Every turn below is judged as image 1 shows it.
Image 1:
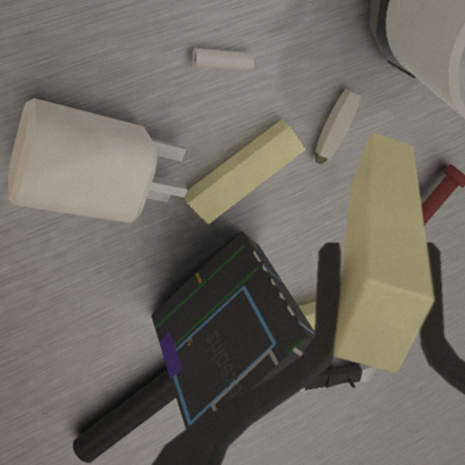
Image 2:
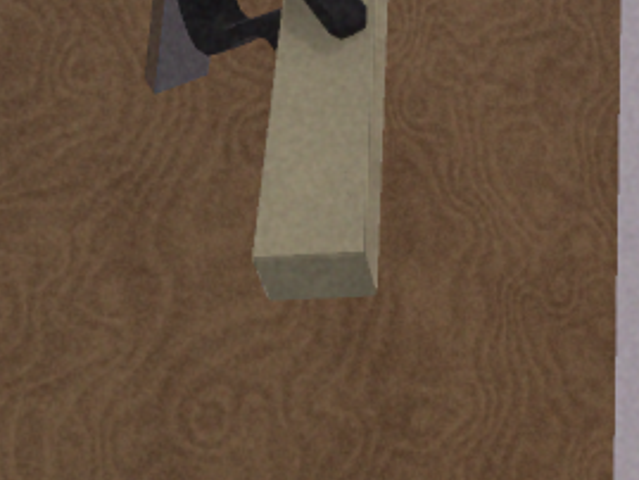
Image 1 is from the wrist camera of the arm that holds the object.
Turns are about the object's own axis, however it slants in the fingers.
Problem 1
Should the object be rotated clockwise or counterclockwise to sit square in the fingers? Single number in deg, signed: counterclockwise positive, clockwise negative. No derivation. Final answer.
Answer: +20
